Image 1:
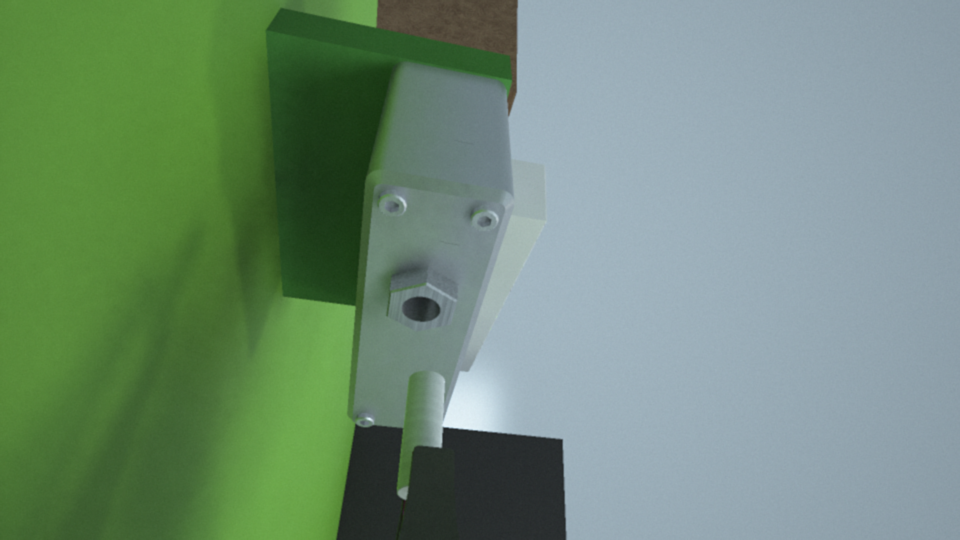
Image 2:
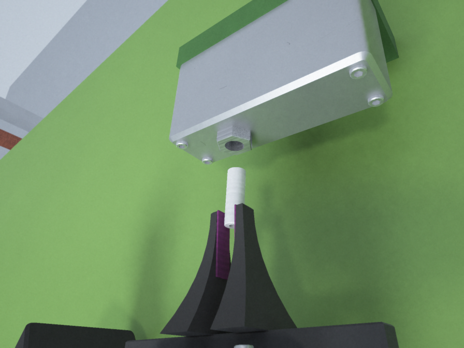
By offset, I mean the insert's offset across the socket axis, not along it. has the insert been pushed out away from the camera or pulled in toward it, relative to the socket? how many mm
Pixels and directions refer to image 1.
pushed out away from the camera, 4 mm
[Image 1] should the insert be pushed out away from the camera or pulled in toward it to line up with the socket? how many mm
pulled in toward the camera, 4 mm
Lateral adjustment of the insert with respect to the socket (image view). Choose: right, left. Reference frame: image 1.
Left
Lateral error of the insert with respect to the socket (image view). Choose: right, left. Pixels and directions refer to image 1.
Right
